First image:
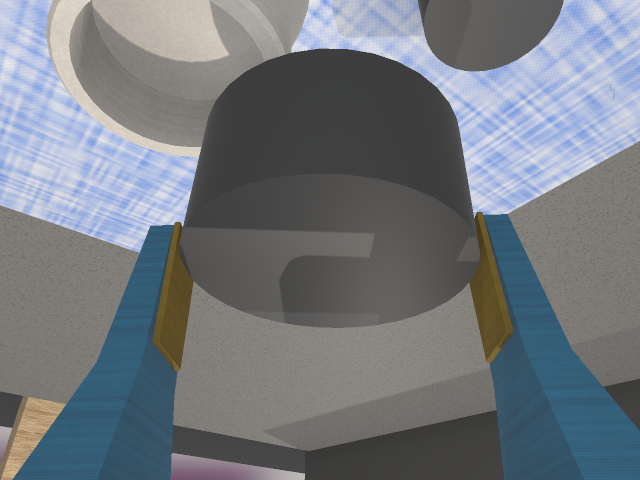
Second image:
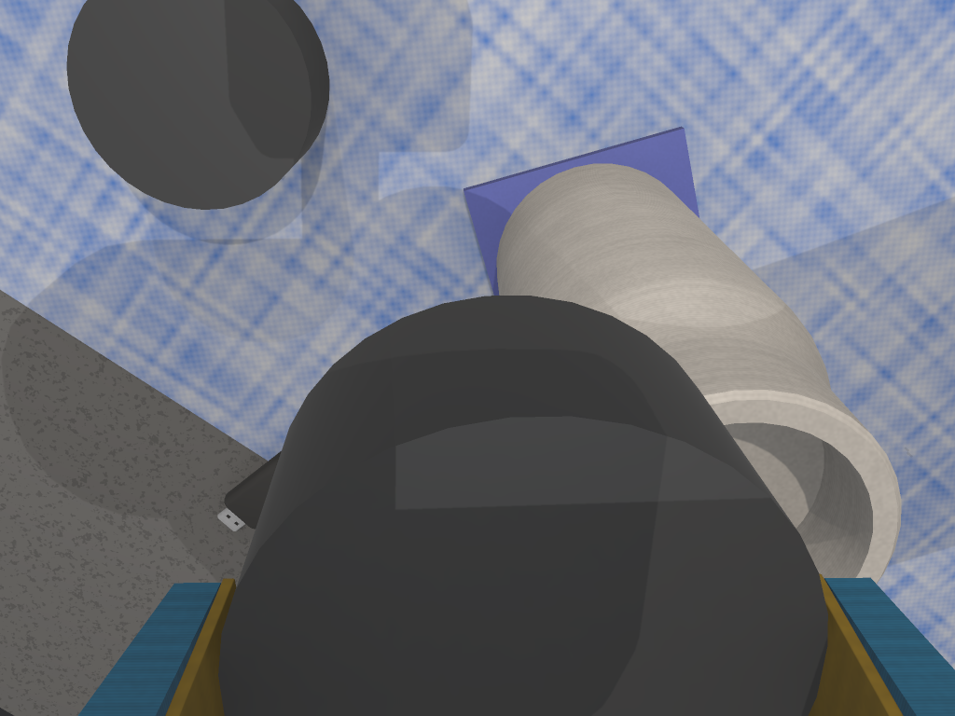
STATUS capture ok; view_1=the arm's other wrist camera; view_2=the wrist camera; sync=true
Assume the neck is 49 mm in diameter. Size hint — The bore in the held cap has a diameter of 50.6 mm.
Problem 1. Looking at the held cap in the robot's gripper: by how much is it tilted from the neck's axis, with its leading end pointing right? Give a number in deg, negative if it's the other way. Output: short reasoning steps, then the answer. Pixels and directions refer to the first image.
Leading end at [331, 156]
20 mm back along its center line: [329, 231]
If it were straight, that would be at [333, 230]
The difference has a component of 3.3 px left
At about 4.94 px/mm, that's 3.3 / 4.94 = 0.7 mm
Its rear end leans asin(0.7 / 20) = 2° that way, so its leading end points right
Final answer: 2
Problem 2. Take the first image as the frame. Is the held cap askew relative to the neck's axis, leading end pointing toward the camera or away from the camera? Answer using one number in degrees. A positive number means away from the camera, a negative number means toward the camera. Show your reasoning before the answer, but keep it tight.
If it were straight, the held cap would be seen about 46° from end-on
It's seen about 47° from end-on
Its rear end leans 47 - 46 = 1° away from the camera, so its leading end points toward the camera
Final answer: -1
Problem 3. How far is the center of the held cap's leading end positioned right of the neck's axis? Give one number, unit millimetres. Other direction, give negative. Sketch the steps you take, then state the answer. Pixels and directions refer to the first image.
Leading end at [331, 156], neck at [172, 78]
Gap along the axis ≈ 9.8 mm
Pushed straight on, it lands at [331, 125]
Its miss has a component of 162.0 px right
Scale that way ≈ 4.57 px/mm
Offset = 162.0 / 4.57 = 35.4 mm
Final answer: 35.4
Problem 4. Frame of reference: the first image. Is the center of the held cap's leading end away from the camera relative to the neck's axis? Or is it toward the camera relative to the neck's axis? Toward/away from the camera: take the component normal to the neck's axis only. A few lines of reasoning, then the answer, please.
The first image: leading end at [331, 156], neck at [172, 78]
The second image: leading end at [502, 505], neck at [730, 545]
Let g be the gap along the axis, d the offset away from the first image's camera, and s the offset to the right in the first image
s ≈ 35.4 mm
In the first image it looks 4.6 mm out along the axis: 0.65 g + 0.74 d - 0.19 s = 4.6
In the second image it looks -14.5 mm out along the axis: 0.66 g - 0.58 d - 0.48 s = -14.5
Solving: g = 9.7 mm, d = 6.8 mm
Final answer: Away
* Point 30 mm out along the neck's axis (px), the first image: [144, 187]
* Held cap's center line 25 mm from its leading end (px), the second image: [523, 653]
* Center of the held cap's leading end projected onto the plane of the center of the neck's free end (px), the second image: [499, 463]
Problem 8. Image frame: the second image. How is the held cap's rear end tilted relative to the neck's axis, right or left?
Right
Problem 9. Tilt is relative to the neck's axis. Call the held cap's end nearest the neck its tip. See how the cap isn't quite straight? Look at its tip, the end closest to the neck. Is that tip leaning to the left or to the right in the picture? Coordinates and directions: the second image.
Left
